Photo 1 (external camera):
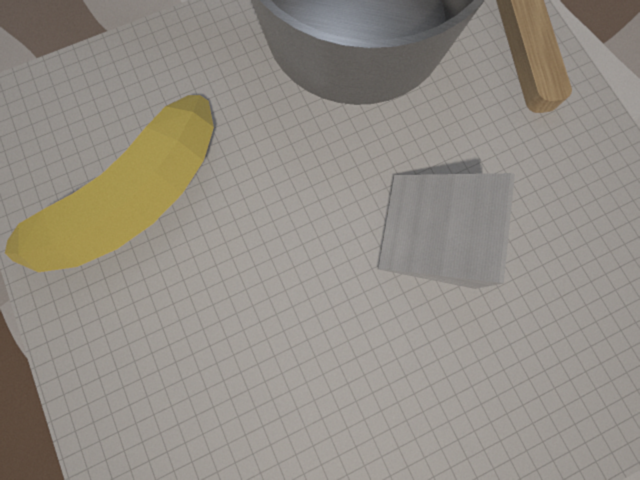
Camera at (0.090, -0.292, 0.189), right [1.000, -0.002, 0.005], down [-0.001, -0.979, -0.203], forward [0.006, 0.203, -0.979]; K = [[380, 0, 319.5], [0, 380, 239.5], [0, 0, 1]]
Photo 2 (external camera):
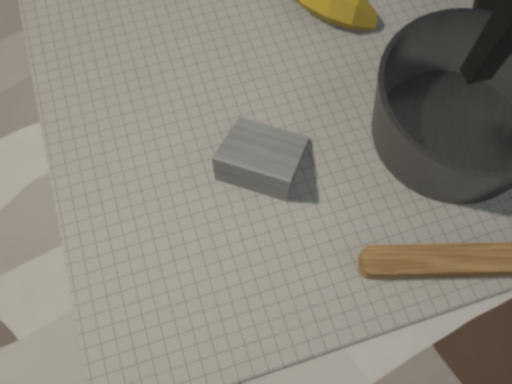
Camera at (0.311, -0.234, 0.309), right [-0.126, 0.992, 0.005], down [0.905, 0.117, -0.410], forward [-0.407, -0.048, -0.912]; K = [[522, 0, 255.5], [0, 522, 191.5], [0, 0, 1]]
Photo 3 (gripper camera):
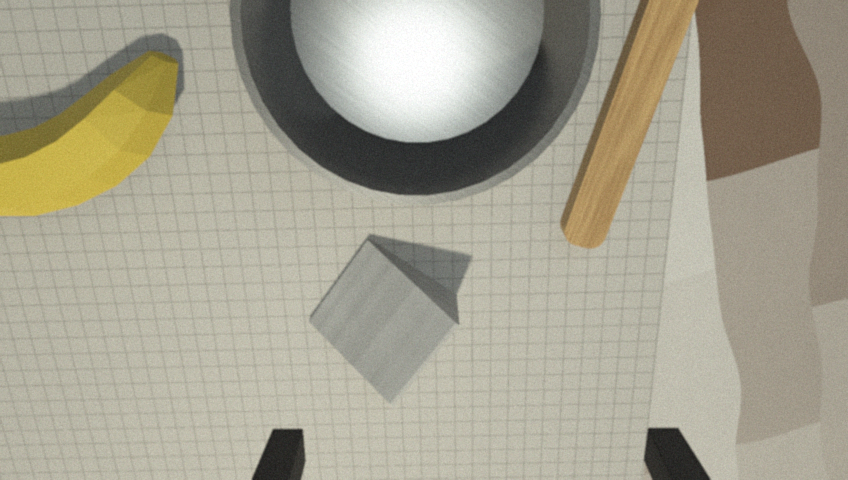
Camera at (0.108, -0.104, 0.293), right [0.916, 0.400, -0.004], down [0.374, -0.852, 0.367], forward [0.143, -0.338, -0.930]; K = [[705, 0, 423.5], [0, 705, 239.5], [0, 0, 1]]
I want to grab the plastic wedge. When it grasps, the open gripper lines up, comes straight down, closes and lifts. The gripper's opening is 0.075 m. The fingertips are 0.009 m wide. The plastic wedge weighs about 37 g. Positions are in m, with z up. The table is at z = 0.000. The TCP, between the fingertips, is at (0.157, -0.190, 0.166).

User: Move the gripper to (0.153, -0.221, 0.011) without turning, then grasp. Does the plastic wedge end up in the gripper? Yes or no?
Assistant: No

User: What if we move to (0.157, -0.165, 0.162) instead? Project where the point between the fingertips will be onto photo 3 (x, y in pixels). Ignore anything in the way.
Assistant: (524, 343)

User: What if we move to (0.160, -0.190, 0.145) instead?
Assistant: (479, 393)
